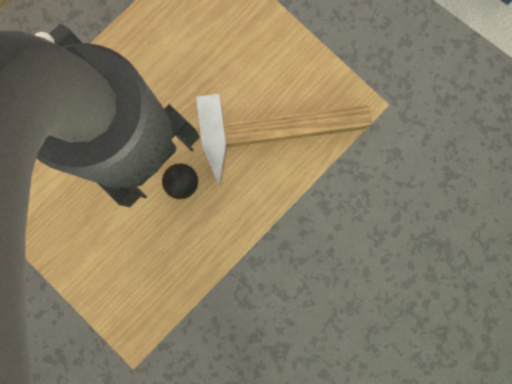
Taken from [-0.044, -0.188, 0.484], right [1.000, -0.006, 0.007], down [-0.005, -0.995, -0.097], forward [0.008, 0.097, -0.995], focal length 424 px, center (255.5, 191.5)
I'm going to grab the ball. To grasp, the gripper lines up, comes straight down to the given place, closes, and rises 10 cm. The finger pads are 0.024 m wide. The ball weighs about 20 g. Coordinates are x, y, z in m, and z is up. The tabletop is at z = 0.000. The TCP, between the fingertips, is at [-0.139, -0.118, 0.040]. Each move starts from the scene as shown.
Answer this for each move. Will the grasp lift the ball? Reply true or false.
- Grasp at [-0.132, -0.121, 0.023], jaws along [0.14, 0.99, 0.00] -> true
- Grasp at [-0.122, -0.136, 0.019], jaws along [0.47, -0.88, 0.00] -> true
